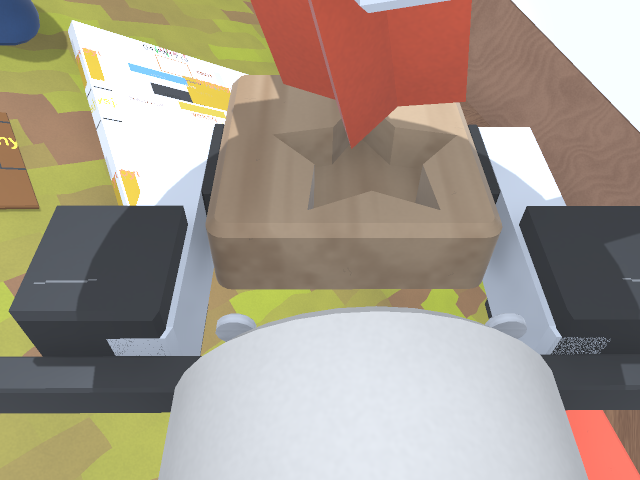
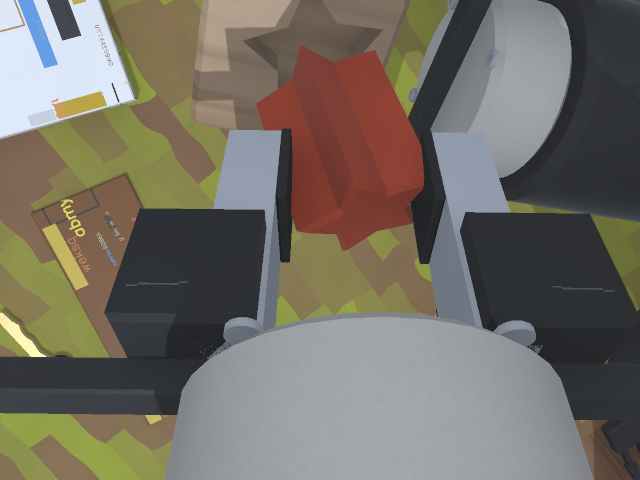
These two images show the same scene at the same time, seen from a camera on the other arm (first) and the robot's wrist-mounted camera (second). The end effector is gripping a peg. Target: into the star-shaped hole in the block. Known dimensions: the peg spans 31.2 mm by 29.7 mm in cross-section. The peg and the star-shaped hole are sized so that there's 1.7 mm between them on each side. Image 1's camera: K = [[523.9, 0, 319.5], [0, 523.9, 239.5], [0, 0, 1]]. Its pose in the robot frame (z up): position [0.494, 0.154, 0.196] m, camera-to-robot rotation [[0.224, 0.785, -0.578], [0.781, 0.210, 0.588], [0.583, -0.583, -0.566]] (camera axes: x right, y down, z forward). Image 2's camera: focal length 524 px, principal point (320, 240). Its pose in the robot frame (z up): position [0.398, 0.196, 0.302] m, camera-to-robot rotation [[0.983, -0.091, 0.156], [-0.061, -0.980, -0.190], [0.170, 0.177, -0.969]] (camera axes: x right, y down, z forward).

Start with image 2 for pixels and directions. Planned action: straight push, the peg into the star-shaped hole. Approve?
Not yet. Swing the peg's tail end 11 deg left and 19 deg closer to the camera, pivoting on its leading end. Roll it 17 deg clockwise, as seen from its tail end. Then guide it straight in.
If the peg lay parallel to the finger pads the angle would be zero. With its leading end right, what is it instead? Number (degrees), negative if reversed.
-17
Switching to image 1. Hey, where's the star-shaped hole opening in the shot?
(367, 153)
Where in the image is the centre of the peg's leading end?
(377, 73)
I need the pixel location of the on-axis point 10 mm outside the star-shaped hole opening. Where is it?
(371, 109)
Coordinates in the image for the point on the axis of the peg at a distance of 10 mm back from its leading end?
(370, 28)
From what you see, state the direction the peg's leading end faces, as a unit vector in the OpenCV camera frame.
[0.21, 0.42, 0.89]
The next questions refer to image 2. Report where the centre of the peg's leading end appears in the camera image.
(318, 86)
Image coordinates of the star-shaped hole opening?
(314, 57)
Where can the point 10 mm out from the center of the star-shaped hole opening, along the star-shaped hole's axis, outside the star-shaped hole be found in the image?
(316, 74)
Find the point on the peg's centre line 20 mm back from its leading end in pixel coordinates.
(343, 148)
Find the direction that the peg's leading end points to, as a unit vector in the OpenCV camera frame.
[-0.29, -0.85, 0.44]
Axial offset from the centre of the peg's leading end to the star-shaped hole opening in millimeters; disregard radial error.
17.0 mm
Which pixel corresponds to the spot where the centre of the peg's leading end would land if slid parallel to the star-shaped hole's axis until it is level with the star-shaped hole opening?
(314, 55)
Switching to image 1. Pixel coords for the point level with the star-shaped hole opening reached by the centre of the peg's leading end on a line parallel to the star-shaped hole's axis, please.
(369, 153)
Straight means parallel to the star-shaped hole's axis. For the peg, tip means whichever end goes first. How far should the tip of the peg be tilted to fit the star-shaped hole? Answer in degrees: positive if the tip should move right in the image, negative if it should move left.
-10°
